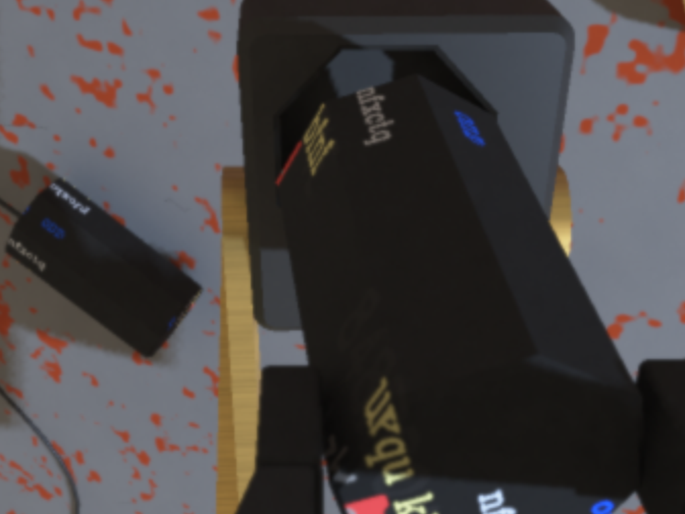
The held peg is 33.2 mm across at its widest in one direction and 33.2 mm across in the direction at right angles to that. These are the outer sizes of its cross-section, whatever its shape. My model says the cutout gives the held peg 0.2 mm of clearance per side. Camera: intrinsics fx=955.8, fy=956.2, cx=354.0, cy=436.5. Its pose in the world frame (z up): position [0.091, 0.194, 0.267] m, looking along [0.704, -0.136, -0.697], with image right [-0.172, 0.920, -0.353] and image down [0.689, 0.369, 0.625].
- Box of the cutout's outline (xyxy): [280, 51, 490, 254]
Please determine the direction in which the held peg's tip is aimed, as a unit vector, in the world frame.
[0.03, -0.49, -0.87]
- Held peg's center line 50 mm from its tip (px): (467,408)
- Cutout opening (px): (385,159)
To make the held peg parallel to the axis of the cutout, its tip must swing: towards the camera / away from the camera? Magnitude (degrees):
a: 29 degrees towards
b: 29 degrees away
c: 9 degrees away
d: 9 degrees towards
c
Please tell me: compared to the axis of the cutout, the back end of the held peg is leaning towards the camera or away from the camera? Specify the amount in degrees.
Away, 9 degrees
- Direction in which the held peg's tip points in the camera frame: [-0.15, -0.70, 0.70]
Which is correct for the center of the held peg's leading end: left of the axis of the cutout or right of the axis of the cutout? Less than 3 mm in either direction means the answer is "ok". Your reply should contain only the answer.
ok
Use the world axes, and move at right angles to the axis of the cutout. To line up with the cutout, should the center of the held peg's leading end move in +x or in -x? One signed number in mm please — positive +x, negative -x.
+0.1
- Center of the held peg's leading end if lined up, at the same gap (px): (391,185)
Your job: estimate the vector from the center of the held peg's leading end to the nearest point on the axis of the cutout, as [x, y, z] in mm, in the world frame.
[0.1, -0.1, 0.1]
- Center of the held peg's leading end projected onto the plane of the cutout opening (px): (385,159)
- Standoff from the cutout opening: 10.8 mm
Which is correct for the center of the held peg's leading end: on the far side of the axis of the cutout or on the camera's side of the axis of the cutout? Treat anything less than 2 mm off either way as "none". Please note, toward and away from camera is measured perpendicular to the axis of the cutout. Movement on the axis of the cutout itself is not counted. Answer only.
none
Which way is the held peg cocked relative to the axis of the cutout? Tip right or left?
Left
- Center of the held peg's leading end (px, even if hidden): (392,185)
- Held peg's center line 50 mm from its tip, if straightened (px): (439,362)
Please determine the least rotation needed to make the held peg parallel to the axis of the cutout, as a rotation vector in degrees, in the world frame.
[5, -6, 4]
